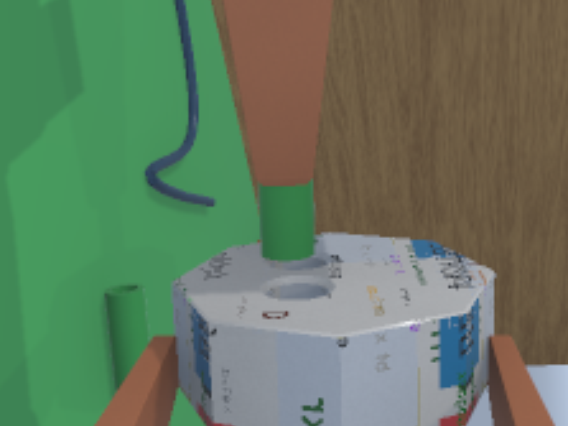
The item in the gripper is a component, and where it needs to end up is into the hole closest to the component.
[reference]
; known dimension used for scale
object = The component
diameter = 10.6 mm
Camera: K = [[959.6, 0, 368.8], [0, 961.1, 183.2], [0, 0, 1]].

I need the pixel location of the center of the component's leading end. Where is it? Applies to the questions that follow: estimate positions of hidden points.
(288, 253)

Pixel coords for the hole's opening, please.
(298, 259)

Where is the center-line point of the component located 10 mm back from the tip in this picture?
(286, 203)

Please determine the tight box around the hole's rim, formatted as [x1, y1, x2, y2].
[269, 250, 327, 268]

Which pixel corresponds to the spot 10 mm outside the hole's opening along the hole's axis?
(296, 209)

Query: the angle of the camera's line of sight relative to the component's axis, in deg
73

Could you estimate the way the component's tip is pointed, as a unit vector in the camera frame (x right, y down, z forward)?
[0.01, 0.98, 0.22]

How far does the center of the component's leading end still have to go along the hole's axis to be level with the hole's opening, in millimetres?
1.4 mm

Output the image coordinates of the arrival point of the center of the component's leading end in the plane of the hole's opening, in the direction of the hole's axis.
(288, 259)

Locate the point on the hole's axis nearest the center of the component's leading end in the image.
(298, 252)

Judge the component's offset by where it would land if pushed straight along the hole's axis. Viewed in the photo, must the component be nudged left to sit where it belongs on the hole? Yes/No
No

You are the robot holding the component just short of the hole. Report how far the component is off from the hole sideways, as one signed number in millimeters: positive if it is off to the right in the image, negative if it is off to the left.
-2.0 mm

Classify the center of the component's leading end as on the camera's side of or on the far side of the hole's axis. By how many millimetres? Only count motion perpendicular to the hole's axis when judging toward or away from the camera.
0.2 mm to the camera's side
